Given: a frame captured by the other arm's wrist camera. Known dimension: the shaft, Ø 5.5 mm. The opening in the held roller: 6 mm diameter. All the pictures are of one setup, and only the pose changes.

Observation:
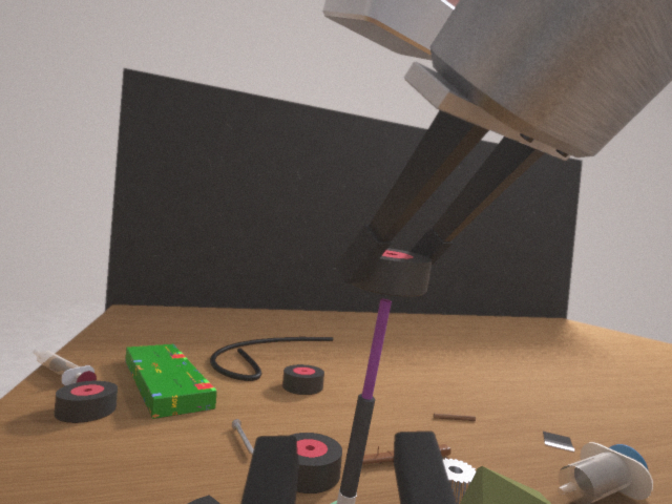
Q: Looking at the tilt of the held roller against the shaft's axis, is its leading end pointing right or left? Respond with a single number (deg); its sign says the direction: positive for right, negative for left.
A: 3
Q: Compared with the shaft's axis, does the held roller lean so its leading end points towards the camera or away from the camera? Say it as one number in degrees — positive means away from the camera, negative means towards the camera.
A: 3

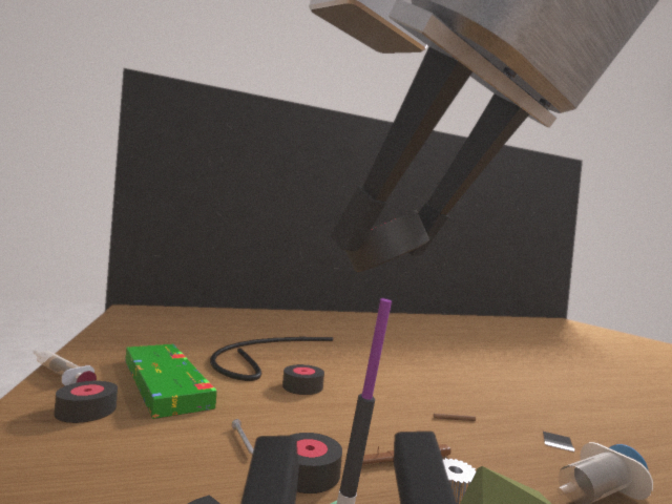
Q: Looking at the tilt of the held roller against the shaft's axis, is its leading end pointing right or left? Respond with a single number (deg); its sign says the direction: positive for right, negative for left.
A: 35

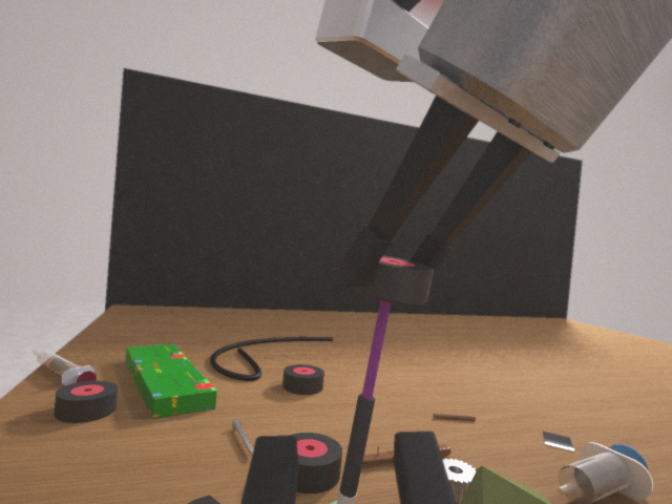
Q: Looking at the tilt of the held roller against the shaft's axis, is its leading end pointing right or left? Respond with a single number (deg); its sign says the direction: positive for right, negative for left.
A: 0
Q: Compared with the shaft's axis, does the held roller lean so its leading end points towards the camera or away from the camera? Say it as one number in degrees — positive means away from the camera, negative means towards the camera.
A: 0

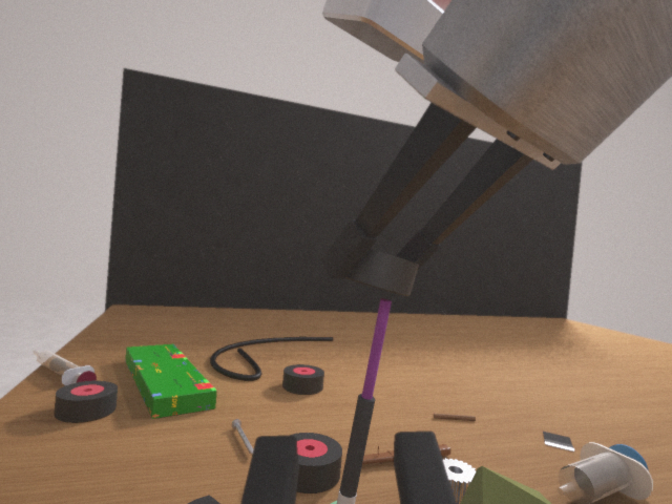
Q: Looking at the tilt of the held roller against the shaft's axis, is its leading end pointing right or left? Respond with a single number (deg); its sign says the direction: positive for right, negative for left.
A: -5
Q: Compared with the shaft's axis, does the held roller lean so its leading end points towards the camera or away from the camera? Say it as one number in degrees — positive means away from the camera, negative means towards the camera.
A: -8

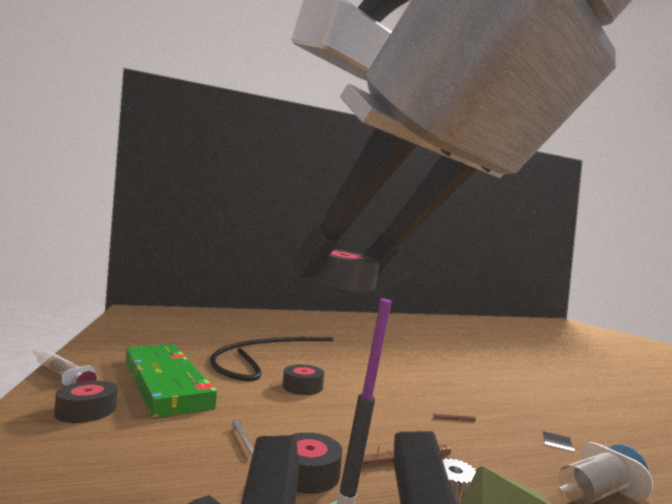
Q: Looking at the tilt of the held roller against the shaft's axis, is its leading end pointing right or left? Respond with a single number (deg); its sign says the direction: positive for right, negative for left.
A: 0
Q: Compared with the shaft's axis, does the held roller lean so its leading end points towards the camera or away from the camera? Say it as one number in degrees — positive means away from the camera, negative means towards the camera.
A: 0

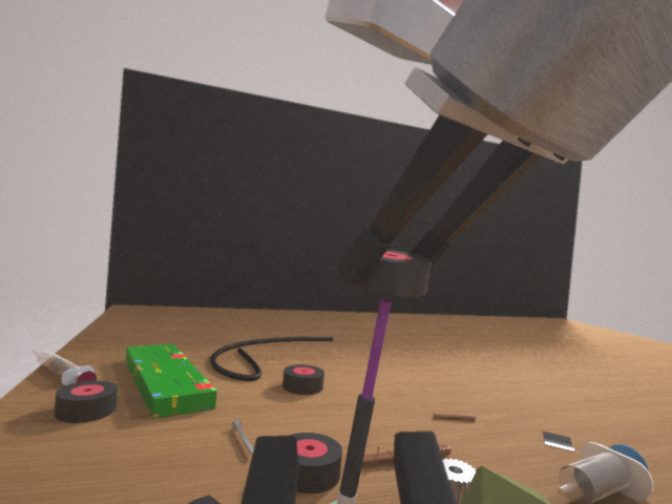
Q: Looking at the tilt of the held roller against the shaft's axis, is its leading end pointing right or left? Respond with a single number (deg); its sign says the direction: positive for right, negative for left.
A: 2
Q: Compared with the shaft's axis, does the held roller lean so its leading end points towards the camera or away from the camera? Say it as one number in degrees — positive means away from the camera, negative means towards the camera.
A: 3

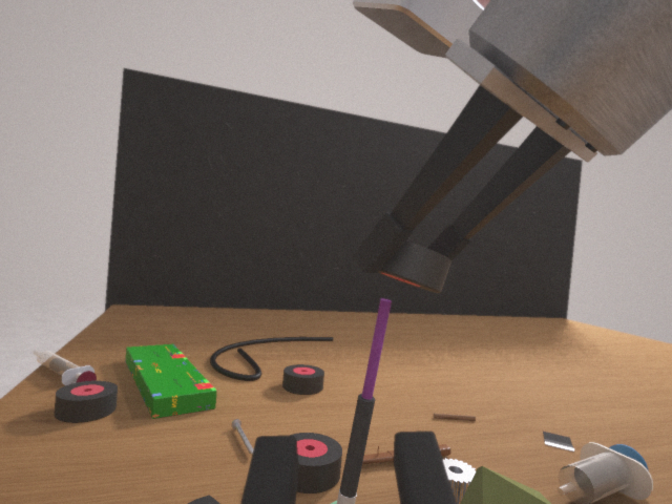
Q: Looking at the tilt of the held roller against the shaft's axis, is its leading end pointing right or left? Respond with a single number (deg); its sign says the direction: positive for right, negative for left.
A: -8
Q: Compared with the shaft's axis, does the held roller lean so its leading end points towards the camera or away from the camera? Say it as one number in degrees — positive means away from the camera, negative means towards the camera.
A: -11

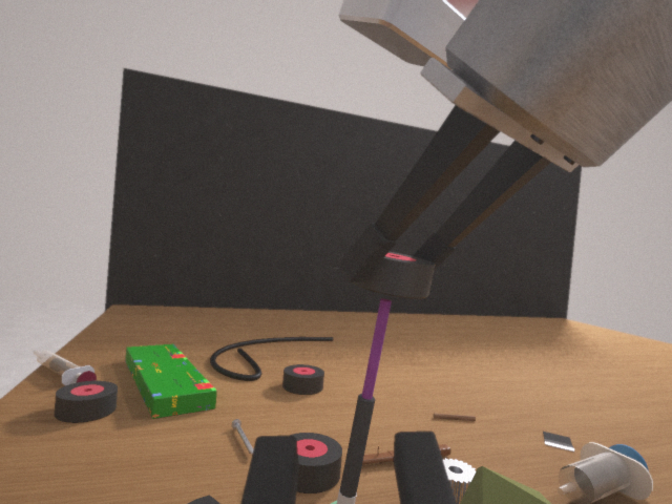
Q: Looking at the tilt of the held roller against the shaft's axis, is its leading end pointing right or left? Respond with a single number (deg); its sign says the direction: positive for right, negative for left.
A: 0
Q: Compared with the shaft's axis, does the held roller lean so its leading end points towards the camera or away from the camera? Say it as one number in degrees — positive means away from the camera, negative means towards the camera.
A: 0
